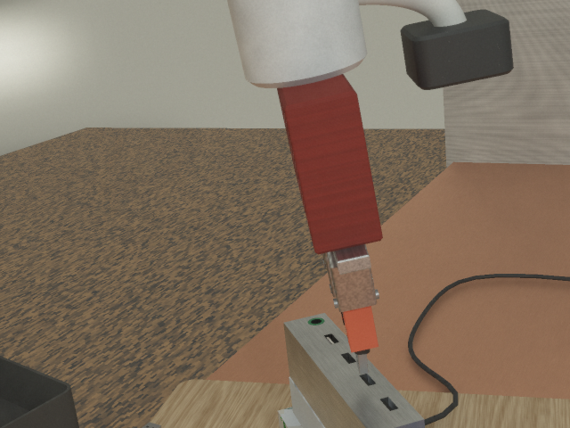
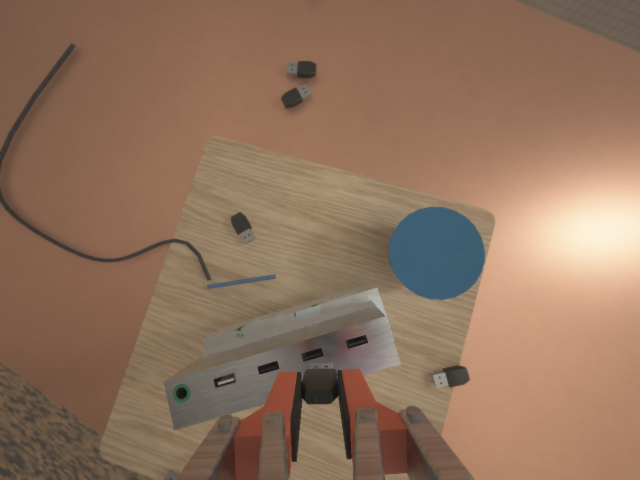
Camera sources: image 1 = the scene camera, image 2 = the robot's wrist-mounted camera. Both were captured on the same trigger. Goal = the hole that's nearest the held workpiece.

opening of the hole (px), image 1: (367, 379)
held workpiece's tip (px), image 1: (362, 367)
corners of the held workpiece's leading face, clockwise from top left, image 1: (356, 362), (364, 361), (368, 373), (359, 374)
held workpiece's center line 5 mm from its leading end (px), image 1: (361, 359)
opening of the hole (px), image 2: (312, 354)
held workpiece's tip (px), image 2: (321, 367)
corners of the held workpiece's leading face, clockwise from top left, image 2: (310, 363), (332, 362), (333, 371), (310, 371)
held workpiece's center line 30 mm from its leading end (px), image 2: (319, 394)
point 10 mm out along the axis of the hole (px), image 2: (310, 361)
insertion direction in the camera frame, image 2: [0.06, 0.10, 0.99]
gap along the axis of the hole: 10.5 mm
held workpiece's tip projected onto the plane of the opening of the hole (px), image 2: (322, 360)
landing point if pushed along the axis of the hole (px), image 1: (363, 385)
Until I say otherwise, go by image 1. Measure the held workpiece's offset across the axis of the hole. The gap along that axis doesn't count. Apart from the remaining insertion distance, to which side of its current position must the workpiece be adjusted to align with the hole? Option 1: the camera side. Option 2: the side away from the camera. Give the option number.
2
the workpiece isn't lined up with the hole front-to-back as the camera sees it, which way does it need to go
back, away from the camera
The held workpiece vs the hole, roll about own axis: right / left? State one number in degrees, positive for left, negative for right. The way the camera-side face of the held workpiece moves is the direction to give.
15
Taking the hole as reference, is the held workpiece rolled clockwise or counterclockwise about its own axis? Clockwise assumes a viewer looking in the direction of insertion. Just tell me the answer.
clockwise
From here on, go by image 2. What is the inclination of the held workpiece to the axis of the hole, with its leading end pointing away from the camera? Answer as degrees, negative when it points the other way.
1
